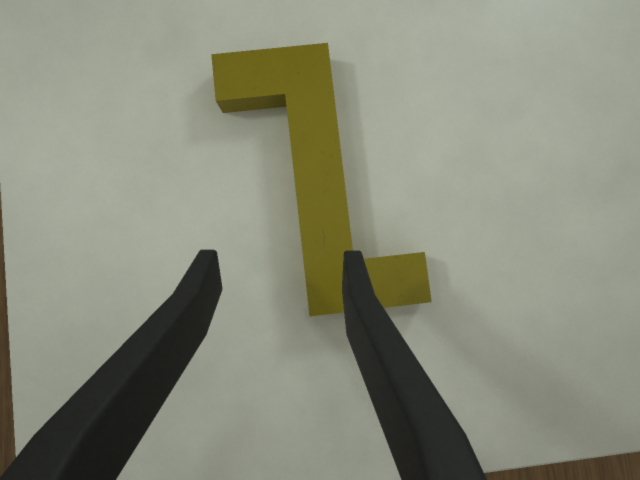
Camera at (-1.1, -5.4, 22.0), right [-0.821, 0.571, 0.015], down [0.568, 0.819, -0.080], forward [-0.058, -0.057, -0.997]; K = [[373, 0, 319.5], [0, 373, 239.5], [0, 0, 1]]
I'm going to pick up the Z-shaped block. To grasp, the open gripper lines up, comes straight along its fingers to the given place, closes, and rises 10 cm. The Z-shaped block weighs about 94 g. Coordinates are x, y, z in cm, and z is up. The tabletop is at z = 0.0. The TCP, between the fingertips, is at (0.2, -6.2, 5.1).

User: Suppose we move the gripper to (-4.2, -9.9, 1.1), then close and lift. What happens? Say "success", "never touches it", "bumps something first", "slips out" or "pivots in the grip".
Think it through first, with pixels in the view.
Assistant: Open fingertips: (266, 173) and (362, 174)
Their height above the table: 1.1 cm
Way in: clear.
The fingers overlap it by 1.5 cm from their tips.
Width at the pads: 2.9 cm
Once gripped, the pads press on it head-on.
Weight: about 94 g
Center of mass: (318, 179)
The pads can hold that.
Answer: success

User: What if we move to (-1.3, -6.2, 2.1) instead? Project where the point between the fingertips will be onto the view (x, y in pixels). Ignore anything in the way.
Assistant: (309, 255)

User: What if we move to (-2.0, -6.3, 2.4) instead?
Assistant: (319, 246)

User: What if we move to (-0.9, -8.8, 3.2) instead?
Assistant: (274, 215)

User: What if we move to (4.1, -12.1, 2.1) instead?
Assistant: (163, 221)
